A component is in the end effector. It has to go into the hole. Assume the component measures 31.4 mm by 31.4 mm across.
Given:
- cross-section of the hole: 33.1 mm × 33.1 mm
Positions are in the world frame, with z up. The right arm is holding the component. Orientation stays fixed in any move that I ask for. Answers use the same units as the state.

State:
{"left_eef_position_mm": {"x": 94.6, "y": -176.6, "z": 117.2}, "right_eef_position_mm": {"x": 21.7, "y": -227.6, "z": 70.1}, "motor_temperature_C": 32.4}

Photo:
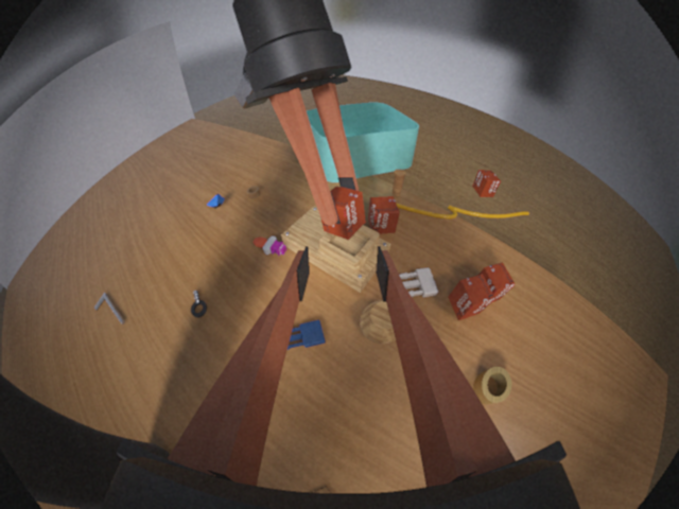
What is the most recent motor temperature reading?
32.4 C
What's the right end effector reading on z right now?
70.1
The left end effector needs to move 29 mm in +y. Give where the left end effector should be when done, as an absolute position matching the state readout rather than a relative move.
{"x": 94.6, "y": -147.6, "z": 117.2}
